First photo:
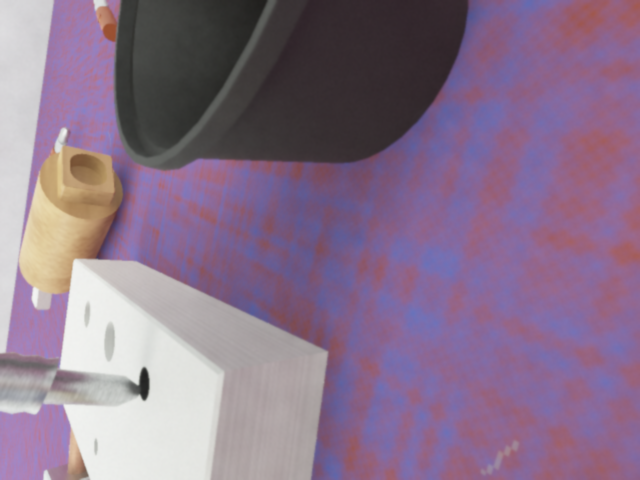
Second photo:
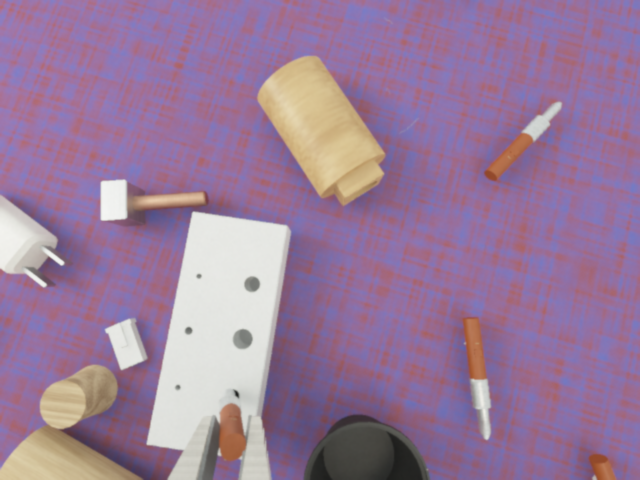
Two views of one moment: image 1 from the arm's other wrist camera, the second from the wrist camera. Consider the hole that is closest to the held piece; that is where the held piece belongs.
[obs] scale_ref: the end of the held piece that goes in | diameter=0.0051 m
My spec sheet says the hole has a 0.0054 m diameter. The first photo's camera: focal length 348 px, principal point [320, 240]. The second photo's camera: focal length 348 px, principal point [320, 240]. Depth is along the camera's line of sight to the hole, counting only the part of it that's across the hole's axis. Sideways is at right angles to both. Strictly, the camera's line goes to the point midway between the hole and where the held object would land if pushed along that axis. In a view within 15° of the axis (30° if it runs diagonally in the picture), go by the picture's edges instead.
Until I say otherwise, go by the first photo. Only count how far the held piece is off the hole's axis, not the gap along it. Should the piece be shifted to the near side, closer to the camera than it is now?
Yes

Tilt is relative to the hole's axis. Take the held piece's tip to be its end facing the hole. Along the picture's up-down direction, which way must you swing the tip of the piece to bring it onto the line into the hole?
Upward

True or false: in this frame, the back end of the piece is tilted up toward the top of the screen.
True

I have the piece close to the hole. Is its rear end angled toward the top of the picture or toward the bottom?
Top

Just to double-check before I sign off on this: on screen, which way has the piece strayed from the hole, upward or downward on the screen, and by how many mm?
Downward, 1.2 mm

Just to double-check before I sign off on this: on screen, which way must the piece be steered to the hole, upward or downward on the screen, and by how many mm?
Upward, 1.2 mm

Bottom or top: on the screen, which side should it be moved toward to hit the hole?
top
